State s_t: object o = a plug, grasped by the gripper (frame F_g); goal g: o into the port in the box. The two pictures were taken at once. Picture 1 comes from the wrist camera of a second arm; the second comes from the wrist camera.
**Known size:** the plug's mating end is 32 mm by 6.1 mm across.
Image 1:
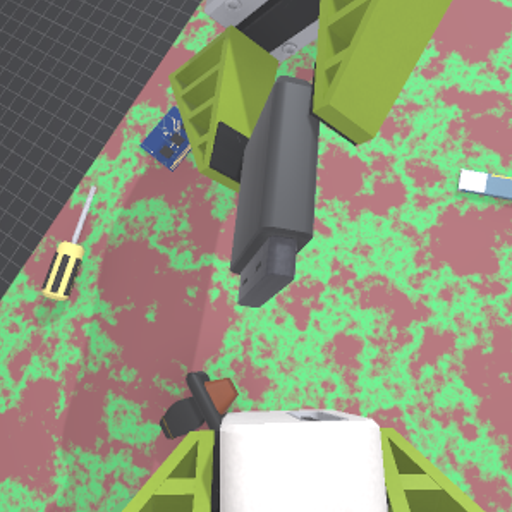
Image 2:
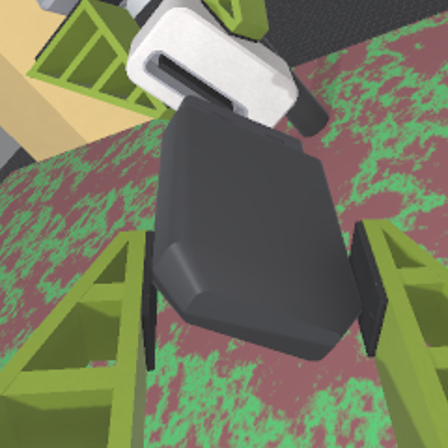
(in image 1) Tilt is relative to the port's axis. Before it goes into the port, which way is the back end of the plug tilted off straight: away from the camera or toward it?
The back end is tilted 4.6° away from the camera.
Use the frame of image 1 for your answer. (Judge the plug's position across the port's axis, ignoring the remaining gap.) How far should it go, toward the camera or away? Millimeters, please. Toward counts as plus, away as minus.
+5.1 mm
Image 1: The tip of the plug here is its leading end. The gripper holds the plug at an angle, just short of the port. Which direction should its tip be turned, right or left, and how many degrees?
Right, 6.8 degrees
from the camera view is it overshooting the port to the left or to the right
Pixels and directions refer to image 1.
to the left
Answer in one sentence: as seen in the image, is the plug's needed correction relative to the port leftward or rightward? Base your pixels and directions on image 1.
Its needed correction is rightward.
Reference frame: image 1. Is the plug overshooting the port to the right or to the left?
left
